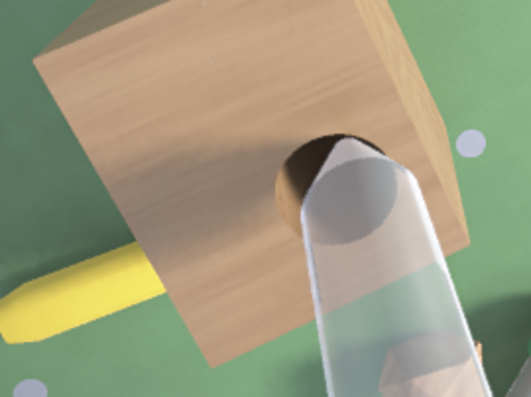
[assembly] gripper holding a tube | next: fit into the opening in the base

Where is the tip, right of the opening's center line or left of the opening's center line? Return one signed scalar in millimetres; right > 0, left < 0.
+1.4

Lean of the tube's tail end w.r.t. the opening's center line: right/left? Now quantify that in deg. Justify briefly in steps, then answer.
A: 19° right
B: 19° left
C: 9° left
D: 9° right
Tip at [347, 149]
50 mm back along its center line: [400, 361]
If it were straight, that would be at [339, 310]
The difference has a component of 65.4 px right
At about 7.99 px/mm, that's 65.4 / 7.99 = 8.2 mm
Its tail end leans asin(8.2 / 50) = 9° that way, so its tip points left
Answer: D

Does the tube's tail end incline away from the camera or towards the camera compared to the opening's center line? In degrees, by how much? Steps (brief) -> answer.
Tip at [347, 149]
50 mm back along its center line: [400, 361]
If it were straight, that would be at [339, 310]
The difference has a component of 59.9 px away from the camera
At about 7.16 px/mm, that's 59.9 / 7.16 = 8.4 mm
Its tail end leans asin(8.4 / 50) = 10° that way, so its tip points towards the camera
Answer: away, 10°

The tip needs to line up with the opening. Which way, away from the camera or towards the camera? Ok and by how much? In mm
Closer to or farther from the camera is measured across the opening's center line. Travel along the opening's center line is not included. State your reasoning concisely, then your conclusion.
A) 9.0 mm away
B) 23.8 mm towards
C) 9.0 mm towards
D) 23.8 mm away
Tip at [347, 149], opening at [336, 190]
Gap along the axis ≈ 3.0 mm
Pushed straight in, it lands at [347, 143]
Its miss has a component of 47.0 px towards the camera
Scale that way ≈ 5.25 px/mm
Offset = 47.0 / 5.25 = 9.0 mm
Answer: A

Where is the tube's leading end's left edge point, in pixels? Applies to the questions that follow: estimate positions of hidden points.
[333, 150]

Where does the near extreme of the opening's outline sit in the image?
[340, 133]

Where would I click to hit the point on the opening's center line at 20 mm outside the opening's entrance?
[333, 245]
